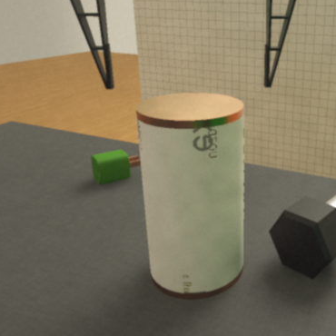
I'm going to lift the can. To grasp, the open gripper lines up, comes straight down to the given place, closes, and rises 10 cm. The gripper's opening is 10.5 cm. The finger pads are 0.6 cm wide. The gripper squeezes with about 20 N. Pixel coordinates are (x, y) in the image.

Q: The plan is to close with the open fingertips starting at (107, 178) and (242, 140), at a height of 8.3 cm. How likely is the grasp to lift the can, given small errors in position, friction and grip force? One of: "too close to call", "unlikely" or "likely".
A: likely
